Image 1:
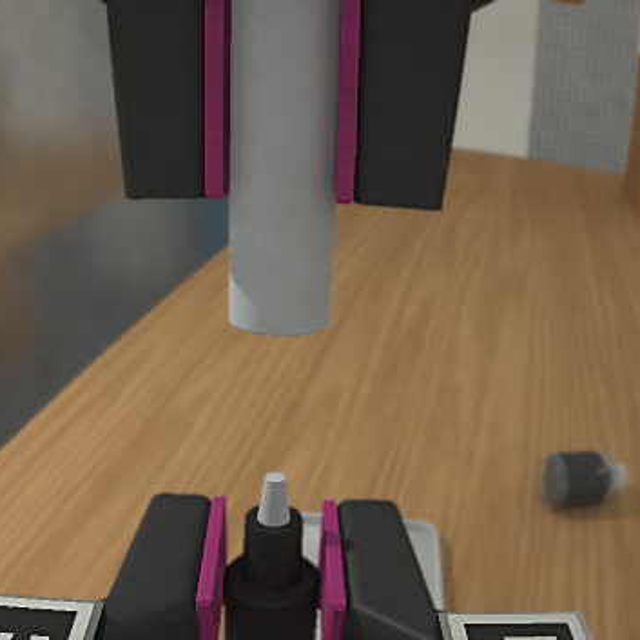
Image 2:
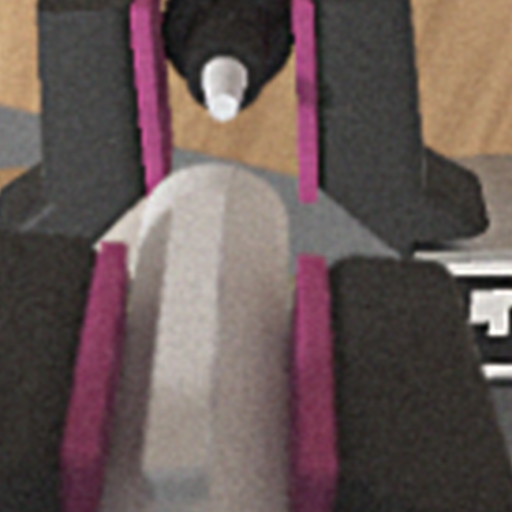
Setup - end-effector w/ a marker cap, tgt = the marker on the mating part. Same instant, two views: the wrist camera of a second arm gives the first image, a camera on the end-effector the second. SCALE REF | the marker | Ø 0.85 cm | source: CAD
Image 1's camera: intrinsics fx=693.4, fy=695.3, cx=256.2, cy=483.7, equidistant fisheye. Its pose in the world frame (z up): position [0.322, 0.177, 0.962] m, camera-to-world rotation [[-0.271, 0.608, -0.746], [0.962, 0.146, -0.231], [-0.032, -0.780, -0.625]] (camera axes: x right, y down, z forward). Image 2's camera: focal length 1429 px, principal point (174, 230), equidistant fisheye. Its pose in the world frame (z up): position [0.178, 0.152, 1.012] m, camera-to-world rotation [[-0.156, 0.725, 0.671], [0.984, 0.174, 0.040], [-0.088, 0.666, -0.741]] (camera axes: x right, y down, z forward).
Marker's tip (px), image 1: (275, 477)
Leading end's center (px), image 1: (279, 322)
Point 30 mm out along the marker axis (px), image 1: (281, 235)
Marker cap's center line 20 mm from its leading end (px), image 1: (283, 145)
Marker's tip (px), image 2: (223, 107)
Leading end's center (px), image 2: (215, 225)
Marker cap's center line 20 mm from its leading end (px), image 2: (204, 385)
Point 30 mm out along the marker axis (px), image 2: (210, 298)
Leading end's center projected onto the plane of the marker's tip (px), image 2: (223, 107)
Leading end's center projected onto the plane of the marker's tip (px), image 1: (275, 477)
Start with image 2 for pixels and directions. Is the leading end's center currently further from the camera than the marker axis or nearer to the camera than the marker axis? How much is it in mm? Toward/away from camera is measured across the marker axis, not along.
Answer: 0 mm
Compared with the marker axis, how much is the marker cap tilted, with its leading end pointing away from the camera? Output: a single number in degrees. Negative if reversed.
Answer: 0
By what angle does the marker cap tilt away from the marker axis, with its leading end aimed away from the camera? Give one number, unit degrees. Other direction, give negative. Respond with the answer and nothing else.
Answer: 0
